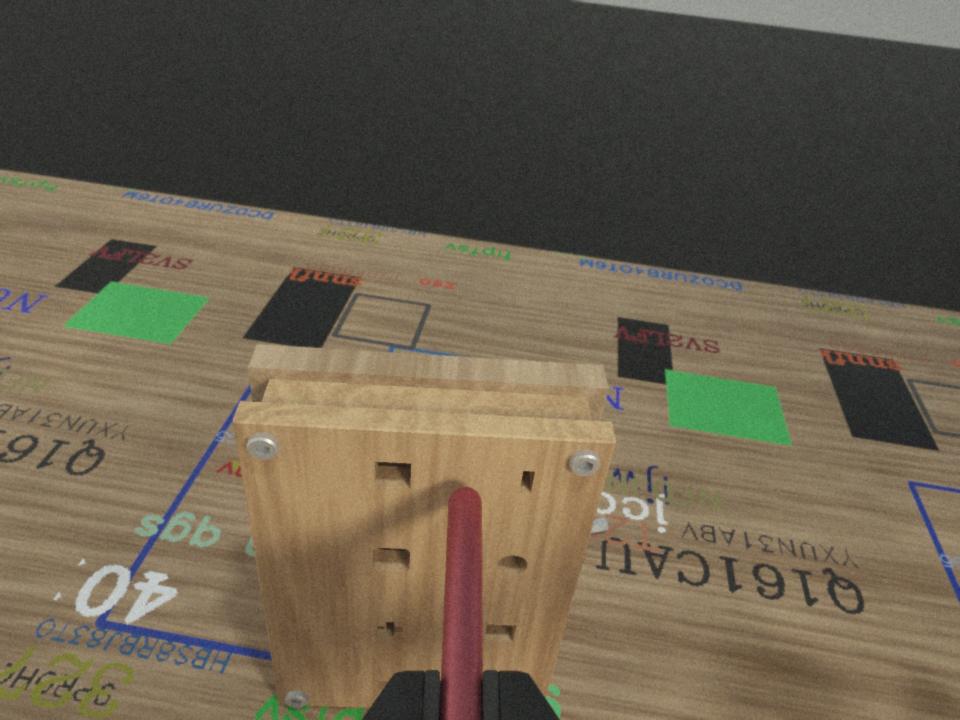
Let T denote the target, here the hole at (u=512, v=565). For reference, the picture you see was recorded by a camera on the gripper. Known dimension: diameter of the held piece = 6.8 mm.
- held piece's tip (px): [465, 491]
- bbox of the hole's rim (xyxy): [496, 555, 527, 574]
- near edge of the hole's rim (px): [512, 555]
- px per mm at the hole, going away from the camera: 2.7
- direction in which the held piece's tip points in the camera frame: [0.00, -0.61, 0.79]
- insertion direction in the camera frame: [-0.01, -0.61, 0.79]
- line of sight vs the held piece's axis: 48 degrees
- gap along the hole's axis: 2.3 mm
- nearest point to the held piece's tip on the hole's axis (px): [512, 573]
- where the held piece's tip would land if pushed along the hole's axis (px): [465, 483]
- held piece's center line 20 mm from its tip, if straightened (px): [464, 573]
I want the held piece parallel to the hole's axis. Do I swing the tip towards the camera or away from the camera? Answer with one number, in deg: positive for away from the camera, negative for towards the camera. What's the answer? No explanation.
0
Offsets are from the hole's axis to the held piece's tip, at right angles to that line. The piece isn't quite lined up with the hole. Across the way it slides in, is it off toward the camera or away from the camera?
toward
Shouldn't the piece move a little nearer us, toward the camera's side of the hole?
No
